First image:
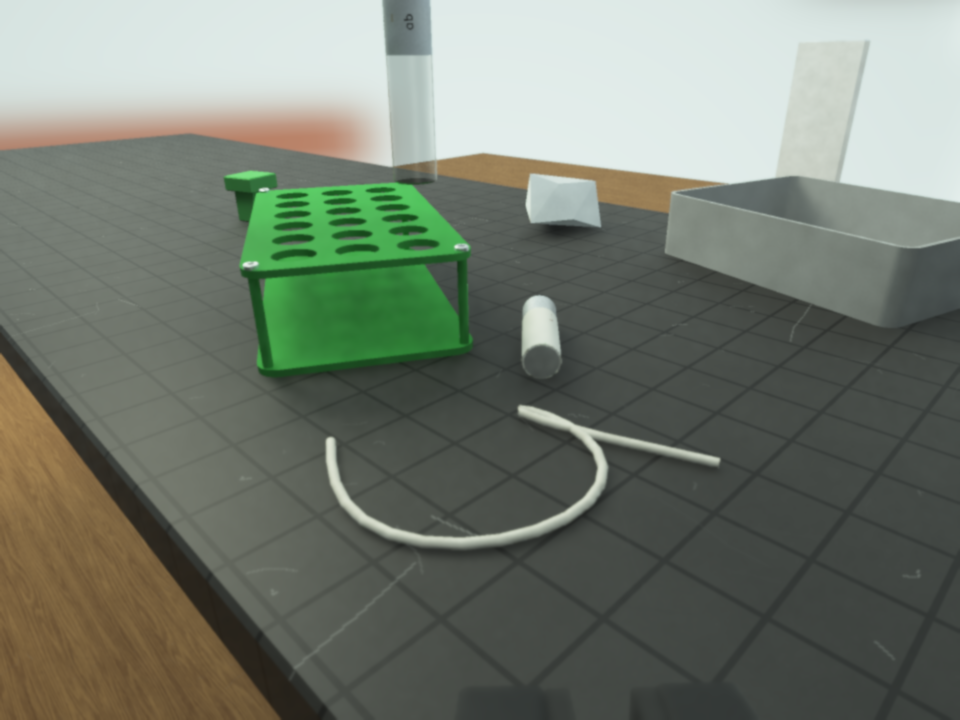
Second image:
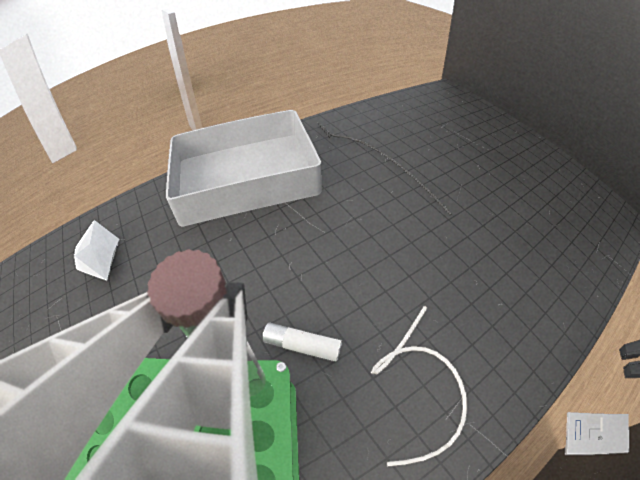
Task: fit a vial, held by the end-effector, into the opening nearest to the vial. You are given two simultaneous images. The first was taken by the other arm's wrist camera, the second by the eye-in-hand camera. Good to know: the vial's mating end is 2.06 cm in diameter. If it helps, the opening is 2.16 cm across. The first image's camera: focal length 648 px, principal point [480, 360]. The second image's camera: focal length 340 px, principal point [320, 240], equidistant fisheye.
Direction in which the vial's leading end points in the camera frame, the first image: [0.01, 0.90, 0.43]
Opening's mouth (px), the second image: [258, 393]
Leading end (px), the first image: [415, 181]
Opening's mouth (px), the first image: [418, 244]
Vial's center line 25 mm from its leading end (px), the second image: [239, 367]
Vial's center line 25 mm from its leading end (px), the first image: [412, 125]
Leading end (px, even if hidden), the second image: [249, 380]
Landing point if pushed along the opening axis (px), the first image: [419, 244]
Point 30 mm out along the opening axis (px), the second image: [249, 381]
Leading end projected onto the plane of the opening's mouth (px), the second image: [258, 392]

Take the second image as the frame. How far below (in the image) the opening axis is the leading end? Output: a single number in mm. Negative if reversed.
-0.4
